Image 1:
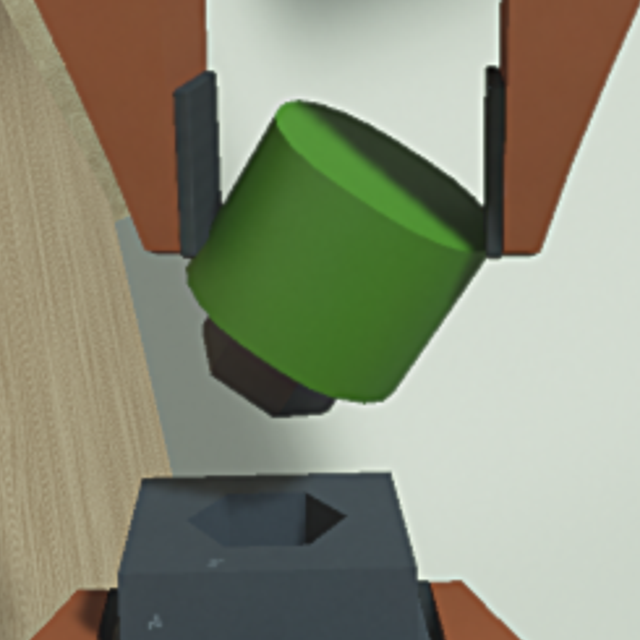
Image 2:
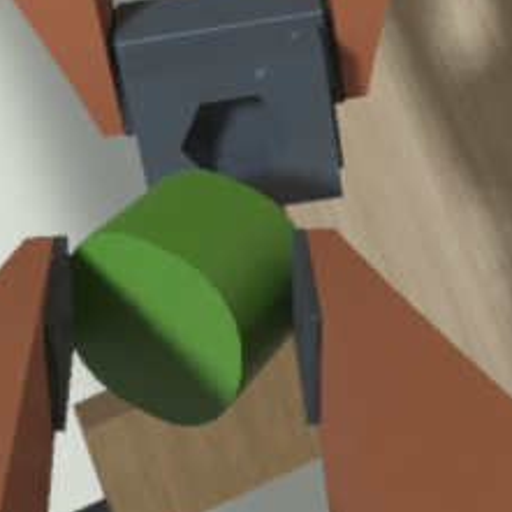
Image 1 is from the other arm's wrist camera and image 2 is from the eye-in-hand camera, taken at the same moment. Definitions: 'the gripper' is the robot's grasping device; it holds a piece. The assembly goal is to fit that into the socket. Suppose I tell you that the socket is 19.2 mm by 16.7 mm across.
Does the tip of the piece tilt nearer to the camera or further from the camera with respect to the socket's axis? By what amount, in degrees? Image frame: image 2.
14° further
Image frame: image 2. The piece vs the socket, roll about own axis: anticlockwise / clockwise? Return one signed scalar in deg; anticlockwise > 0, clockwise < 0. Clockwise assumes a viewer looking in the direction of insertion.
-16
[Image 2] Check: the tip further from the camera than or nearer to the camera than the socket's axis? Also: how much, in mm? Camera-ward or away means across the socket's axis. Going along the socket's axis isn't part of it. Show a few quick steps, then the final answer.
Image 2: tip at (249, 232), socket at (236, 140)
Image 1: tip at (261, 373), socket at (266, 518)
Let g be the gap along the axis, d the offset away from image 2's camera, and s the offset to the right in image 2
s ≈ 0.4 mm
In image 2 it looks 14.2 mm out along the axis: 0.59 g + 0.81 d = 14.2
In image 1 it looks 17.2 mm out along the axis: 0.93 g + 0.37 d + 0.02 s = 17.2
Solving: g = 16.2 mm, d = 5.7 mm
Answer: 5.7 mm further
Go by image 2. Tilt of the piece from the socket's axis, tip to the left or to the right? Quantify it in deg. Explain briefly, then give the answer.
Tip at (249, 232)
20 mm back along its center line: (184, 294)
If it were straight, that would be at (261, 326)
The difference has a component of 72.5 px to the left
At about 7.07 px/mm, that's 72.5 / 7.07 = 10.3 mm
Its back end leans asin(10.3 / 20) = 31° that way, so its tip points to the right
Answer: 31° right
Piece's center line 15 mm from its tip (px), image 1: (322, 277)
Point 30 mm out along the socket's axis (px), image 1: (259, 271)
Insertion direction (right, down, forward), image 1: [0.03, 0.98, 0.18]
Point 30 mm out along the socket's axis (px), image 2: (250, 264)
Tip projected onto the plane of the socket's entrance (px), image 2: (242, 168)
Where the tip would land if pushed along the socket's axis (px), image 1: (265, 499)
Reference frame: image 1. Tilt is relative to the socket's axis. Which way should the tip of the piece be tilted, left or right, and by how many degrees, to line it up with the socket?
Right, 30 degrees
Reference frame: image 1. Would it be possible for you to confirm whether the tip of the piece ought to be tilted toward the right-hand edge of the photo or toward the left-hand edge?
It ought to be tilted toward the right-hand edge.
